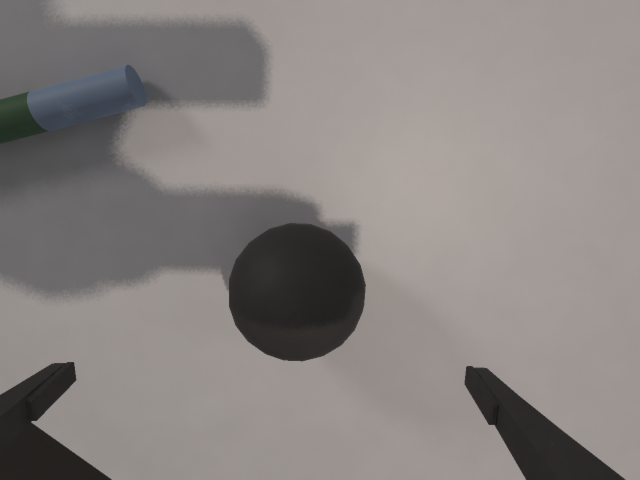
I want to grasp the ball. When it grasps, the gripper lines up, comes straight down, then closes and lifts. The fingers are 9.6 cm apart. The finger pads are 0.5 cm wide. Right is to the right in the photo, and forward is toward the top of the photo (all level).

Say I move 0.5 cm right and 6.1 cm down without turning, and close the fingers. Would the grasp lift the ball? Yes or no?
Yes
